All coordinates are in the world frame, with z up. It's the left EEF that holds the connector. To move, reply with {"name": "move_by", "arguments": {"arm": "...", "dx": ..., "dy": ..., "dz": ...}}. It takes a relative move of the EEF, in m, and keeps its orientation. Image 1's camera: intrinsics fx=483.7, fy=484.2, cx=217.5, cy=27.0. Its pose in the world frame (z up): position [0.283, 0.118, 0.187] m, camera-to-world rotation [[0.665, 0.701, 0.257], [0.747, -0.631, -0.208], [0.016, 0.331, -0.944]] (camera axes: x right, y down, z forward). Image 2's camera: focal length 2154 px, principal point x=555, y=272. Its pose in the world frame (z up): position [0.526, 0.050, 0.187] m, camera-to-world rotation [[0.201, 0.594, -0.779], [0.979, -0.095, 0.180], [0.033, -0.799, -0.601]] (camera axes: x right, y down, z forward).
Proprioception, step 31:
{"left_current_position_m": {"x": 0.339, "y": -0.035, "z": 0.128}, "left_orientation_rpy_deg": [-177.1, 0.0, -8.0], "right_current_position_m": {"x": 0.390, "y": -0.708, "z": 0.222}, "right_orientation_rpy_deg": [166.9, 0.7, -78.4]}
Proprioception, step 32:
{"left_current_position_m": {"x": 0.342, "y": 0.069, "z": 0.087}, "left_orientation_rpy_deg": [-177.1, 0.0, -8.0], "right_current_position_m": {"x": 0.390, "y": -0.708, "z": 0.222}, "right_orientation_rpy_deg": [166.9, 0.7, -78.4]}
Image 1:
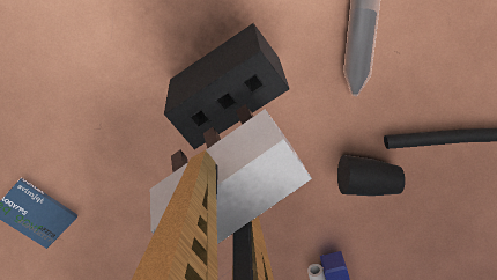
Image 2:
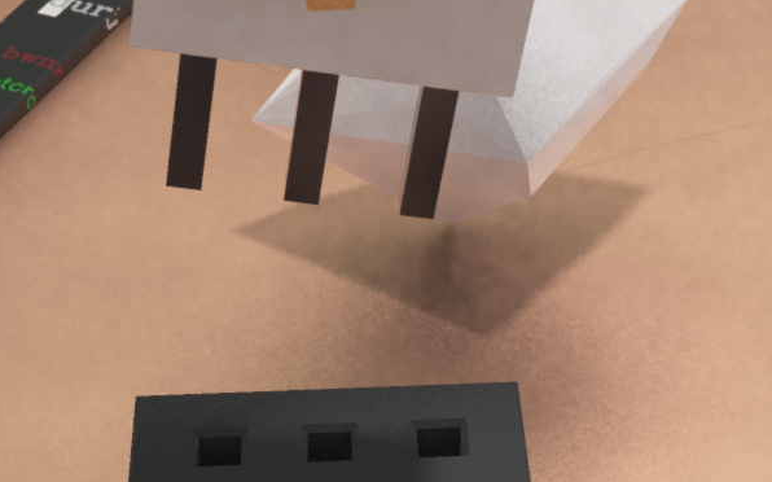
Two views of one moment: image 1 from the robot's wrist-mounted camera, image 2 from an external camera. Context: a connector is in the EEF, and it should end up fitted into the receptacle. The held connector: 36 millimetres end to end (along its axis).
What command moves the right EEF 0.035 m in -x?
{"name": "move_by", "arguments": {"arm": "right", "dx": -0.035, "dy": 0.000, "dz": 0.000}}
